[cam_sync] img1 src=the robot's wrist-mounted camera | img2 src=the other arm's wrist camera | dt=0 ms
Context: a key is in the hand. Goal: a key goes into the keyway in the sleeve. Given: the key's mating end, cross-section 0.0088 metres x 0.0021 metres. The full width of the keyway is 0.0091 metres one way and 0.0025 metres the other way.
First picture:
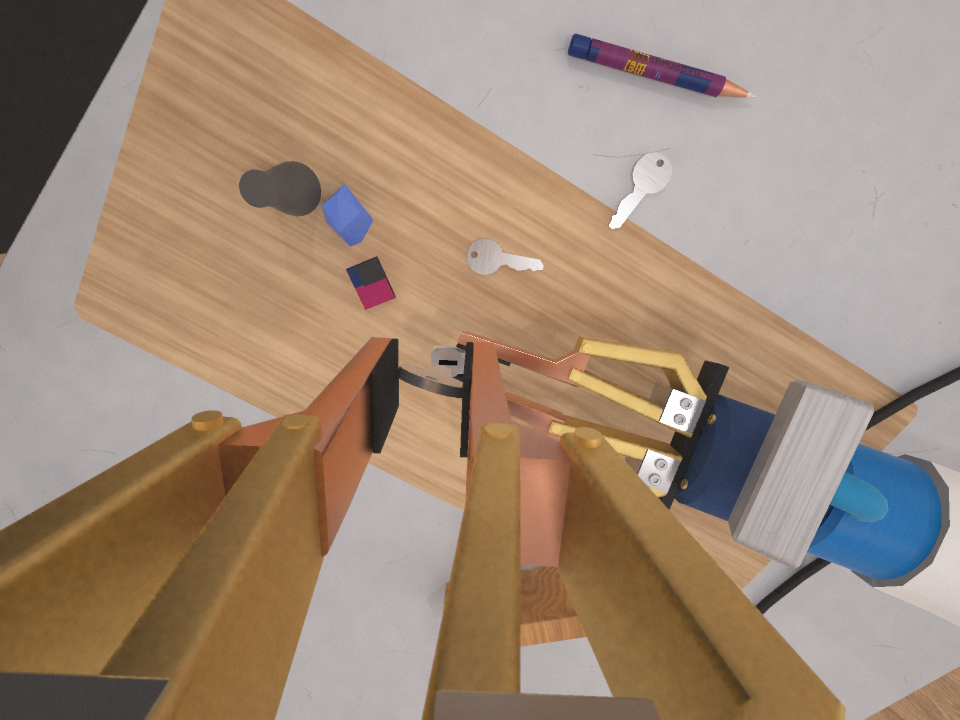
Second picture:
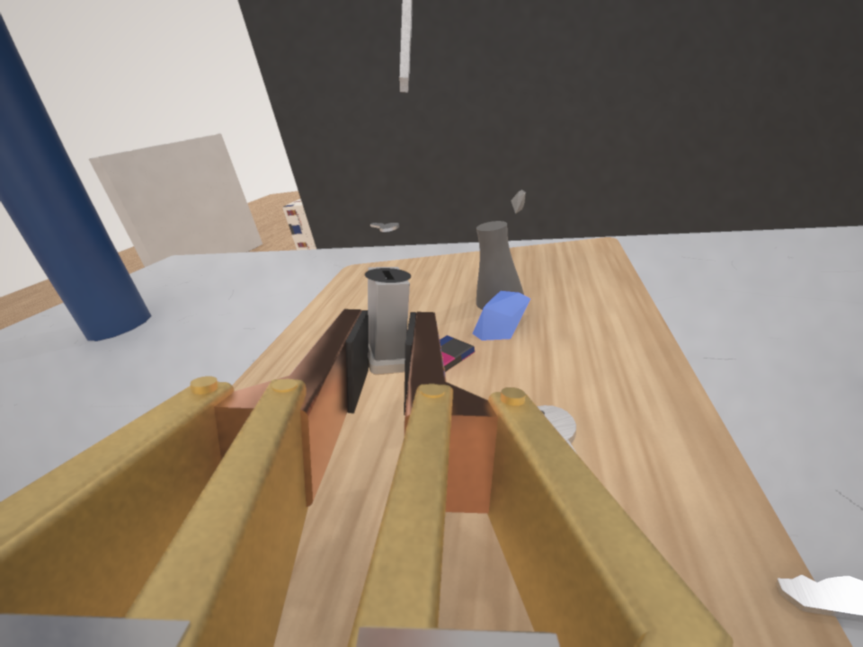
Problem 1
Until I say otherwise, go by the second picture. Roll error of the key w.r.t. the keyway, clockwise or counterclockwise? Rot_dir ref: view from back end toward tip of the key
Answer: Clockwise

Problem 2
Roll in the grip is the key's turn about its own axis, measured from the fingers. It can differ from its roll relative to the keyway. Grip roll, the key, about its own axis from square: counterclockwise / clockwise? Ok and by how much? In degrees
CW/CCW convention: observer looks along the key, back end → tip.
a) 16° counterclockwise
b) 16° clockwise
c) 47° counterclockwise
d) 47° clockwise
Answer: b

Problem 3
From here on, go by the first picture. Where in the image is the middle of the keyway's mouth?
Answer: [448, 362]

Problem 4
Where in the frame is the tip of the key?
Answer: [440, 368]

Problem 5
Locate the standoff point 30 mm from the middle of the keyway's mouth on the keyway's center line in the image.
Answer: [444, 369]

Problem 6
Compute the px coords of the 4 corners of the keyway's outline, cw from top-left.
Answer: [438, 359], [457, 360], [457, 365], [438, 364]

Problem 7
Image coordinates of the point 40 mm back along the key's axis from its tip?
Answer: [430, 382]

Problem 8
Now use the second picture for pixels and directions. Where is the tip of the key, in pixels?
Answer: [404, 92]

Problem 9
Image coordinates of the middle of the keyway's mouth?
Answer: [388, 275]

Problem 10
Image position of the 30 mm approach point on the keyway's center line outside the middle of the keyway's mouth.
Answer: [391, 175]

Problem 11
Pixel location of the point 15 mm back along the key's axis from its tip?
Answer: [406, 25]

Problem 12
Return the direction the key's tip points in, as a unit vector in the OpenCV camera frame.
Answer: [-0.07, 0.91, 0.41]

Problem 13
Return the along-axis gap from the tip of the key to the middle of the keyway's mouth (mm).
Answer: 51.4 mm

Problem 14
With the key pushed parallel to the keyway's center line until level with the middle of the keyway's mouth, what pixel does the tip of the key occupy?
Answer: [396, 274]

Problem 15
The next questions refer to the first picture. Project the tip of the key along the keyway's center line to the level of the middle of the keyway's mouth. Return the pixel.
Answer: [448, 357]
